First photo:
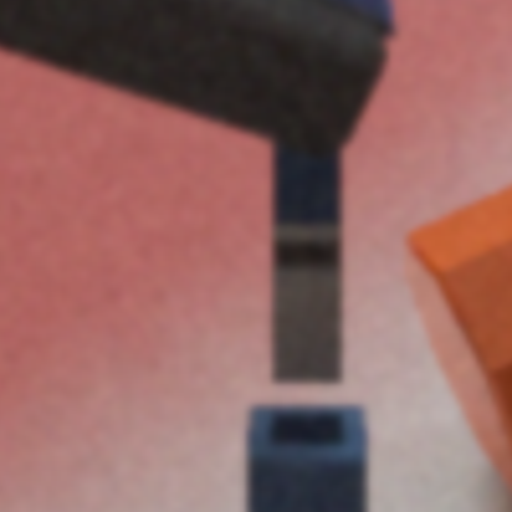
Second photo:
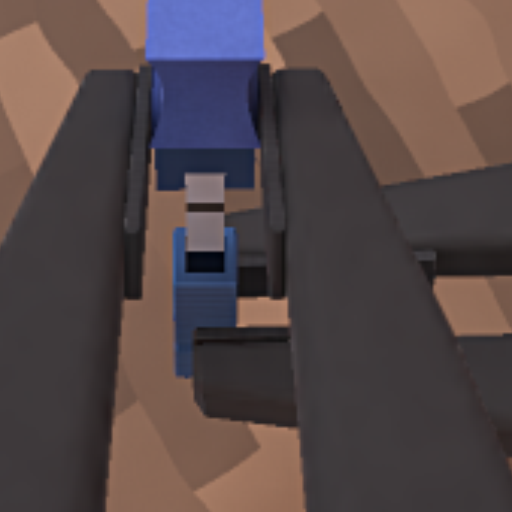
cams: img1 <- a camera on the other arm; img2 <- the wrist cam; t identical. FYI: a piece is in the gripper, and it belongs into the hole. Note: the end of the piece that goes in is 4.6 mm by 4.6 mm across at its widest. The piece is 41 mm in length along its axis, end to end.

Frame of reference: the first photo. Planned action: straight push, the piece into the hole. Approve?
Yes. It's lined up and straight, so slide it straight in.
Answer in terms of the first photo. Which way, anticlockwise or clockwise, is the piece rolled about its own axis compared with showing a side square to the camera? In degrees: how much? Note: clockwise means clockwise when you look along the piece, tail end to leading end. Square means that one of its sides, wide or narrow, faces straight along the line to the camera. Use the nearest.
Can't tell exactly from this view: probably between 13.0° clockwise and 23.0° anticlockwise. A closer look or another angle would help.
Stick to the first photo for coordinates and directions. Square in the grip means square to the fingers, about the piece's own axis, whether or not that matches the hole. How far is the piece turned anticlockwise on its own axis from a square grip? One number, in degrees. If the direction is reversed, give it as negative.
0.0
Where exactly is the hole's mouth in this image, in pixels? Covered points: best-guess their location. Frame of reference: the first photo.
x=307, y=428
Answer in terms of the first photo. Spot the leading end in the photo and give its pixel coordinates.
x=307, y=369
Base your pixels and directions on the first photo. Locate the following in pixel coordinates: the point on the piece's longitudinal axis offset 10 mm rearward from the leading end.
x=307, y=229
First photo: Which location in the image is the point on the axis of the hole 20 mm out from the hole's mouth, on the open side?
x=307, y=148
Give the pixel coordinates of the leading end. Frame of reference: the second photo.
x=205, y=234
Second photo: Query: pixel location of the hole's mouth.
x=205, y=254
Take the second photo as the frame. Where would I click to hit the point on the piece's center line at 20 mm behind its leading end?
x=205, y=135
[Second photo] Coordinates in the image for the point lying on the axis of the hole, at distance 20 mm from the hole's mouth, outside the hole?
x=205, y=157
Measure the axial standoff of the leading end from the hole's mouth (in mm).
4
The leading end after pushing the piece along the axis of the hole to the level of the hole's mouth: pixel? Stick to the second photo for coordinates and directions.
x=205, y=254
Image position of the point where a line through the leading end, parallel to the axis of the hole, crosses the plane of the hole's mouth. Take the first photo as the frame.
x=307, y=428
